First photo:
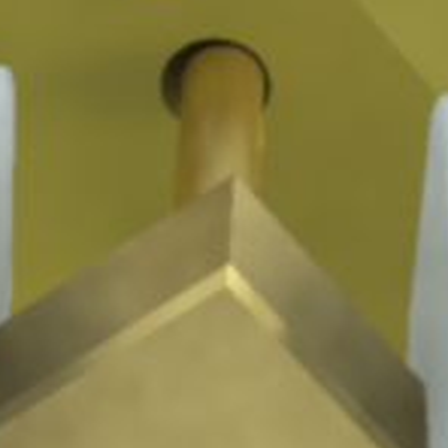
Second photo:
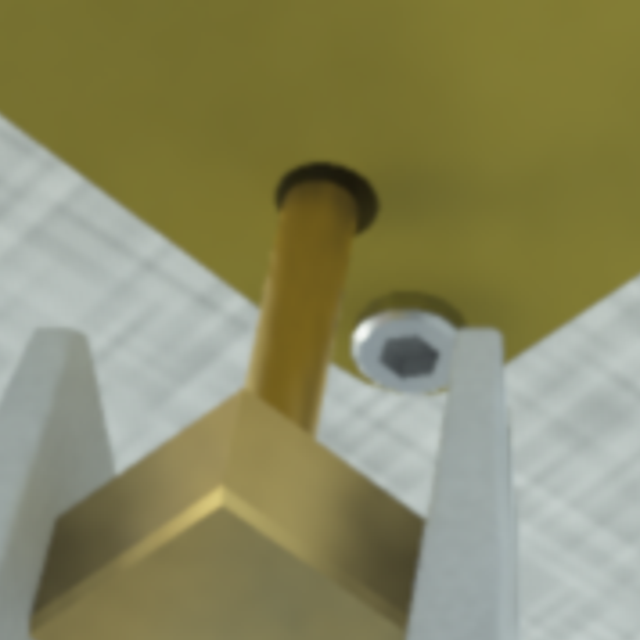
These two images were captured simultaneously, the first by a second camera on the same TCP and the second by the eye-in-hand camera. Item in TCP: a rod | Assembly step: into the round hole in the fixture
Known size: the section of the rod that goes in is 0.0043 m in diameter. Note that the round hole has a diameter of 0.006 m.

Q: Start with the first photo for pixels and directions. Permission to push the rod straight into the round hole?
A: Yes. It's lined up and straight, so push it straight in.
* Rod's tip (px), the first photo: [223, 81]
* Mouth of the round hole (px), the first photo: [215, 86]
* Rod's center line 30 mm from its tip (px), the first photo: [200, 427]
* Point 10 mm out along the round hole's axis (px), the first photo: [208, 186]
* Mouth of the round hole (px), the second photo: [327, 201]
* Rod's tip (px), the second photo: [320, 209]
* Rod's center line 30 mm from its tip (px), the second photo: [243, 592]
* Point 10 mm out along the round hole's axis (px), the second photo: [304, 318]
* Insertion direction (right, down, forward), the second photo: [-0.02, -0.66, 0.75]
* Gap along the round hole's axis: 0.2 mm
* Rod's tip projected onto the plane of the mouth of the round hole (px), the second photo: [320, 207]
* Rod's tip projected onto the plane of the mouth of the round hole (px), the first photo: [223, 79]
